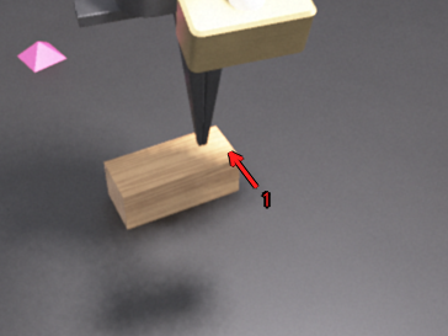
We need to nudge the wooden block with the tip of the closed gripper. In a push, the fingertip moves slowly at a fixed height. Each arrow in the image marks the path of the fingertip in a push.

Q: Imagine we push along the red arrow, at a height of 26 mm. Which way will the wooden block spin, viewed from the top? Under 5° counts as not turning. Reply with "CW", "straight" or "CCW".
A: CCW

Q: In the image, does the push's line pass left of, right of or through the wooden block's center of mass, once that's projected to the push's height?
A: Right of it

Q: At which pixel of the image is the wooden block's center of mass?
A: (172, 176)

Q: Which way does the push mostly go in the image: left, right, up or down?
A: up

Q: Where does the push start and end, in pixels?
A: From (255, 186) to (231, 153)
